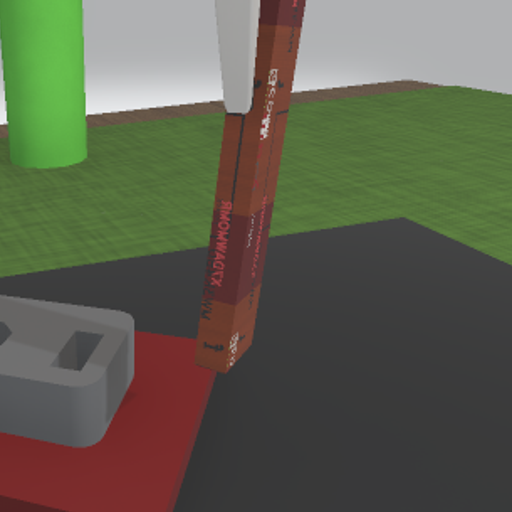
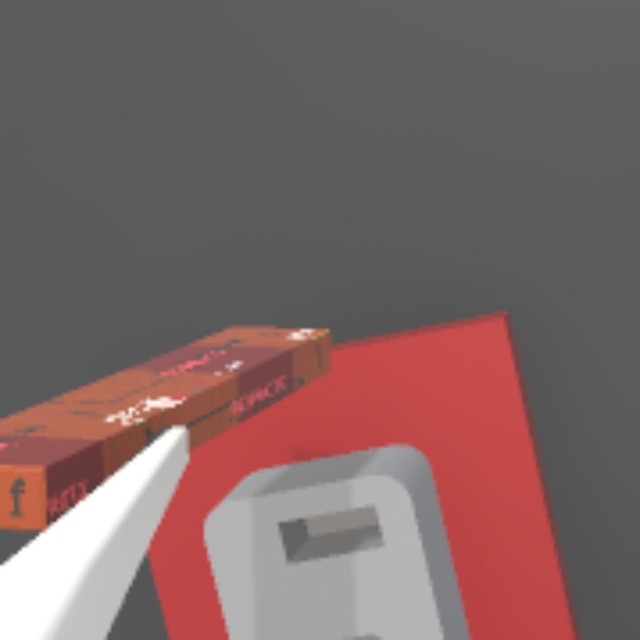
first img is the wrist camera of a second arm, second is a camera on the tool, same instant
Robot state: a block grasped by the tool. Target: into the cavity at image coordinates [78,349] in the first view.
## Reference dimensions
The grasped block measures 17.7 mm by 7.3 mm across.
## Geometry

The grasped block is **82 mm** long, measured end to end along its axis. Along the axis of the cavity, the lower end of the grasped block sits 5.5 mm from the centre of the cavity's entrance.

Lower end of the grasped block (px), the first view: (223, 355)
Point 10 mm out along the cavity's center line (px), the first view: (76, 314)
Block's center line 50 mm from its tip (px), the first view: (255, 133)
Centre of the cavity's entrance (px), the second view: (331, 534)
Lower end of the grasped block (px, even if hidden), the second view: (283, 348)
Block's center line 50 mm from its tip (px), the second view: (126, 423)
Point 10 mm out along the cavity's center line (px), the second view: (315, 556)
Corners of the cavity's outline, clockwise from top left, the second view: (277, 522), (375, 504), (385, 546), (287, 564)
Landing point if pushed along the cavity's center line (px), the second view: (293, 341)
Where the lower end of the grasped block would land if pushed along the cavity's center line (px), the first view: (222, 375)

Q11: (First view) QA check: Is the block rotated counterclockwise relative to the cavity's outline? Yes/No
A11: No

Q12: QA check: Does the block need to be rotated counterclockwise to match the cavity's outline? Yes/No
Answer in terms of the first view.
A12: Yes

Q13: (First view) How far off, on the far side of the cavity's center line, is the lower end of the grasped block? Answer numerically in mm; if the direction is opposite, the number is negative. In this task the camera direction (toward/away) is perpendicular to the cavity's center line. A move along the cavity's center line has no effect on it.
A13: -10.4

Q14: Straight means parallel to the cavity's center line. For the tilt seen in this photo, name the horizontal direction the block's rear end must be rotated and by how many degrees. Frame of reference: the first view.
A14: Left, 4.5°

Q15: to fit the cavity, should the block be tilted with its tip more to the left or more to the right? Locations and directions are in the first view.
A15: right

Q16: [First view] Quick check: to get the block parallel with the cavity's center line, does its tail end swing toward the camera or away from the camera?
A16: Toward

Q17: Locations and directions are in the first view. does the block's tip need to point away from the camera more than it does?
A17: yes
